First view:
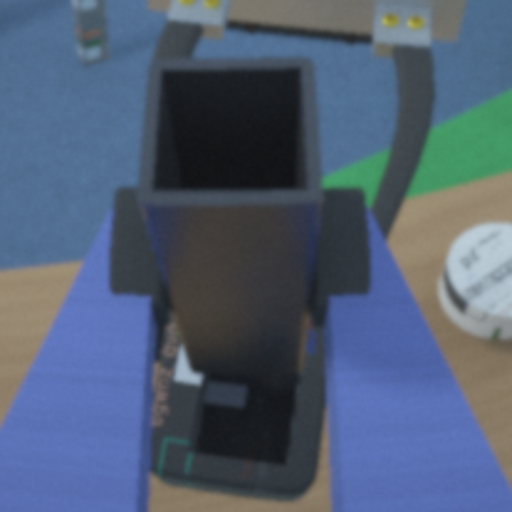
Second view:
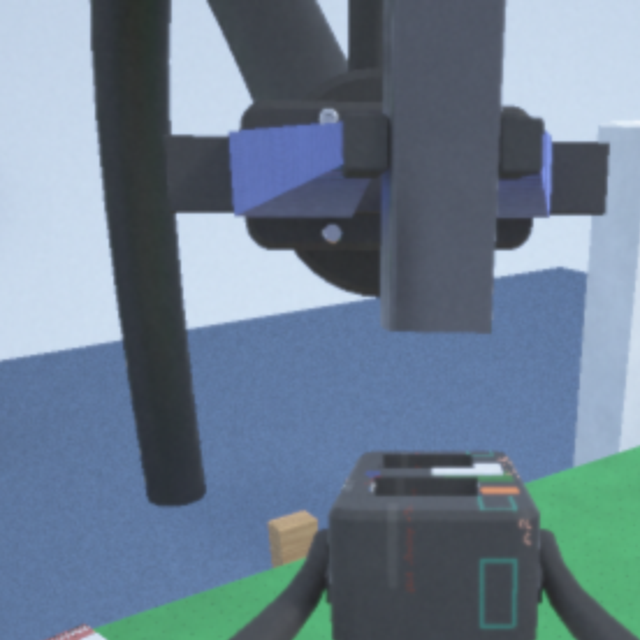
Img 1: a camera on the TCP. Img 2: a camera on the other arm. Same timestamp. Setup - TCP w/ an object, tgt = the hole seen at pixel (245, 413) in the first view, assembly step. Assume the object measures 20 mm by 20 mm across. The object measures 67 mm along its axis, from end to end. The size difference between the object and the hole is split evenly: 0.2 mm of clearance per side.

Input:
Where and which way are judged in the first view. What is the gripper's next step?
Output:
Swing the object's rear end 3 degrees toward the bottom of the picture, pivoting on its tip. Turn it 9 degrees clockwise, as seen from its rear end. Move the object 12.1 mm toward the bottom of the picture. Then guide it straight in.
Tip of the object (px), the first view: (245,323)
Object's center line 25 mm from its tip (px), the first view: (241,271)
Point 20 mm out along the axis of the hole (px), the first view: (244,395)
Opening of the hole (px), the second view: (426,460)
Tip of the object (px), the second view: (433,329)
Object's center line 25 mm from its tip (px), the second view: (437,196)
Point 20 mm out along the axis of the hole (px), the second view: (426,368)
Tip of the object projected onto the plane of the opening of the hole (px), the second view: (433,469)
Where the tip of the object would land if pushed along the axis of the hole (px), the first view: (246,359)
